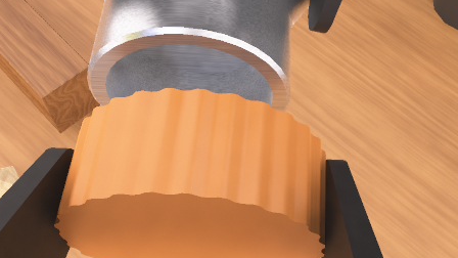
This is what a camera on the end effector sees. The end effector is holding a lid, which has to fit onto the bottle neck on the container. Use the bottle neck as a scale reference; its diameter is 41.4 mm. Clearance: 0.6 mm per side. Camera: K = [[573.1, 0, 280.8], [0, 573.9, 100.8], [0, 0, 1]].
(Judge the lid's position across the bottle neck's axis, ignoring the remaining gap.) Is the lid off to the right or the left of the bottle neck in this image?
The right
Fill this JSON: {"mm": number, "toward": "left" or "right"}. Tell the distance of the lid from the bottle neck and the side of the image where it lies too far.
{"mm": 4.0, "toward": "right"}
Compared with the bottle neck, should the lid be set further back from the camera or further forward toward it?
Further back
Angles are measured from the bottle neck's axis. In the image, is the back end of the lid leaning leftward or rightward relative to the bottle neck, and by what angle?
Leftward, 2°
